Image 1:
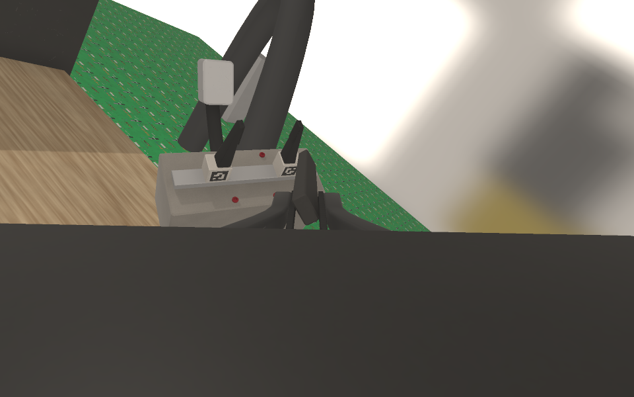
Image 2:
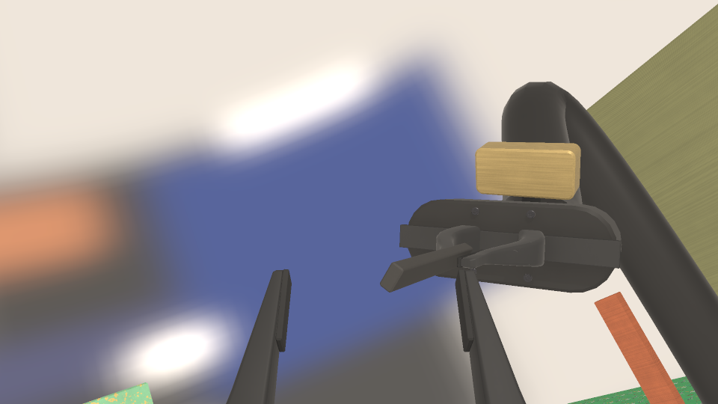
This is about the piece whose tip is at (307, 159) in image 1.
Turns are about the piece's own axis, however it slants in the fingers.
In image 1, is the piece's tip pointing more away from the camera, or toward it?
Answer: away
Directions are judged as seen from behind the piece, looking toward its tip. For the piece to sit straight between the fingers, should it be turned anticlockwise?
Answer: no
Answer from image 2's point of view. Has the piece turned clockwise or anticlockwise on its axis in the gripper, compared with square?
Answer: clockwise
